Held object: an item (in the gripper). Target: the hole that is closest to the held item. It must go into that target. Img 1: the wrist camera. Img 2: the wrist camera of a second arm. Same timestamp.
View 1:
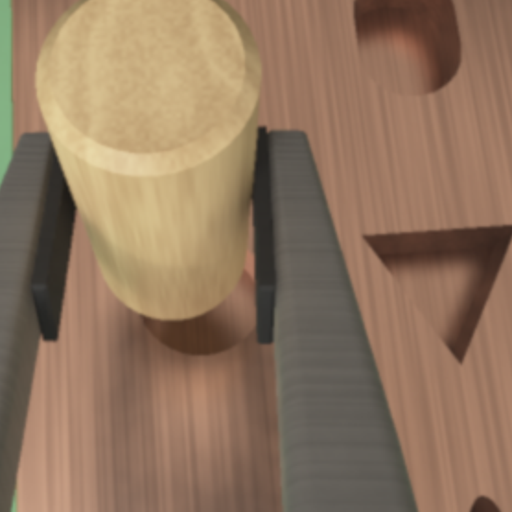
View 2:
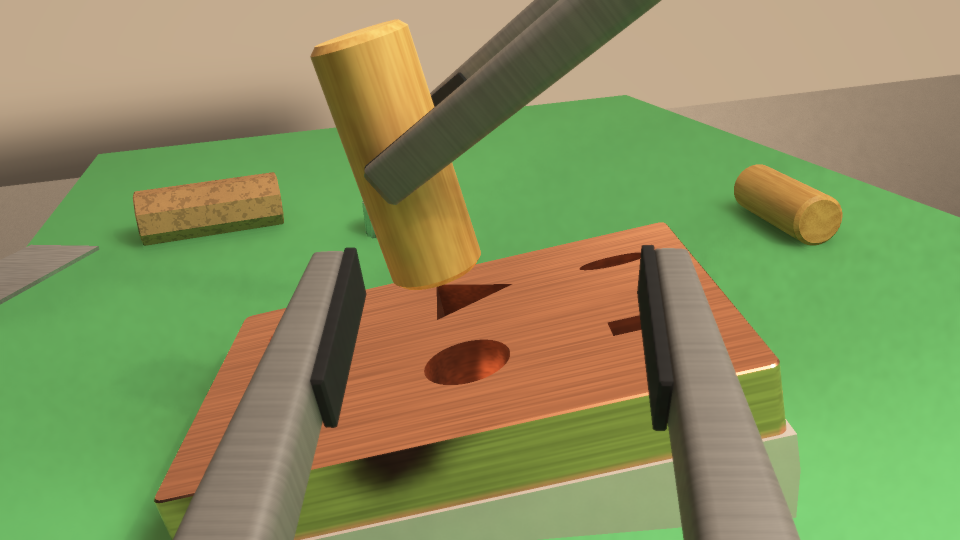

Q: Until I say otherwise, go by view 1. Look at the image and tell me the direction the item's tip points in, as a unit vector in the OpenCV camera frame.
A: [0.07, 0.40, 0.91]

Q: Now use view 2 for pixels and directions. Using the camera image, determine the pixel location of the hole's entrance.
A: (467, 361)

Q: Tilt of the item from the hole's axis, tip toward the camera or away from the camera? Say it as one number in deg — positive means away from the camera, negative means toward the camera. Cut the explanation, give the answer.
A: -1.0

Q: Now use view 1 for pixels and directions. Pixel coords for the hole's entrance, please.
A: (199, 290)

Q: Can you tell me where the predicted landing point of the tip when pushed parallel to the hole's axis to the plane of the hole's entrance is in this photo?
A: (180, 287)

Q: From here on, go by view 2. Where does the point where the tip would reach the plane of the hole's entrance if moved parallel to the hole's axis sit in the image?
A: (464, 368)

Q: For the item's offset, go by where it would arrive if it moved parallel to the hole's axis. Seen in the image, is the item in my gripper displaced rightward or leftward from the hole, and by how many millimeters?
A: Leftward, 1.4 mm

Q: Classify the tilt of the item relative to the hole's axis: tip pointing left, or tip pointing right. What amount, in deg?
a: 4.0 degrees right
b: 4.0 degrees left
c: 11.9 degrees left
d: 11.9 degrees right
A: a

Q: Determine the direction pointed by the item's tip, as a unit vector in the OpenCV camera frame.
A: [0.29, 0.89, 0.35]

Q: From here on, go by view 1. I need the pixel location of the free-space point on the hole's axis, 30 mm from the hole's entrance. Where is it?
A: (196, 258)

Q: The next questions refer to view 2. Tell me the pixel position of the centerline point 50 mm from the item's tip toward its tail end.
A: (383, 109)

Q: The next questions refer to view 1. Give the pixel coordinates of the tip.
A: (172, 250)

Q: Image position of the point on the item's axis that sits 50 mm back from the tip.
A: (157, 138)

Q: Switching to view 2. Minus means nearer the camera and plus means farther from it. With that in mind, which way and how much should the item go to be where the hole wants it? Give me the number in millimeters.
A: +4.1 mm

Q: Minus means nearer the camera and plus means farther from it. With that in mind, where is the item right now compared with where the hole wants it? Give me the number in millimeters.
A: -4.1 mm

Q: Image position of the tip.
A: (438, 271)

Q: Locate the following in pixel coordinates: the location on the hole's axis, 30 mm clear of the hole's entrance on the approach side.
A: (444, 275)

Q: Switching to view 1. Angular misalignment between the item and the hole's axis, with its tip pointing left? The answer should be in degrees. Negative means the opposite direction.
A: 0.4

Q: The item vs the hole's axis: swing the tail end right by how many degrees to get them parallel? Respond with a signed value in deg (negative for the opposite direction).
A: -0.4

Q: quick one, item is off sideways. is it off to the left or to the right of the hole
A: to the left
